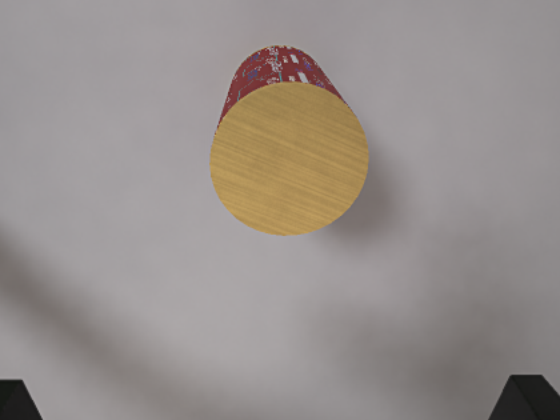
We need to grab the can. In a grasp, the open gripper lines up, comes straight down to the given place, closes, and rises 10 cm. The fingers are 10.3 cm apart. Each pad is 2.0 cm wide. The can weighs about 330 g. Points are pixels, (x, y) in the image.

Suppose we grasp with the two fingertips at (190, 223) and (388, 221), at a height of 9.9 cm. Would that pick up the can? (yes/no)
no
